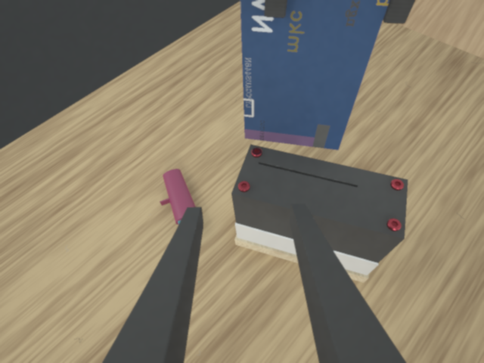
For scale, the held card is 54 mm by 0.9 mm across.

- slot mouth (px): (306, 174)
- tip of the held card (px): (290, 143)
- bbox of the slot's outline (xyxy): [260, 162, 355, 186]
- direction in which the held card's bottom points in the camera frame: [0.03, 0.58, 0.82]
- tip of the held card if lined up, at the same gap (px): (306, 172)
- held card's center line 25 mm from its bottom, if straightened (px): (294, 113)
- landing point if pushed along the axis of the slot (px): (290, 145)

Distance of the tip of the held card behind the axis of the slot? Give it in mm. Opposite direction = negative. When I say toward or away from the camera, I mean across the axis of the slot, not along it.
+18

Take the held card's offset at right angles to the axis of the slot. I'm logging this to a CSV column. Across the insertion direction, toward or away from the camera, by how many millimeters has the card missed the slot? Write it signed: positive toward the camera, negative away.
-18

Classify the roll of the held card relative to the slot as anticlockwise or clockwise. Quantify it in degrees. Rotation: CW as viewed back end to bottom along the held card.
7° anticlockwise

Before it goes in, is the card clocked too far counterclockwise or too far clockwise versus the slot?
counterclockwise

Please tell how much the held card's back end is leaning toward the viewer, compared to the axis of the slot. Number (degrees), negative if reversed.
-4
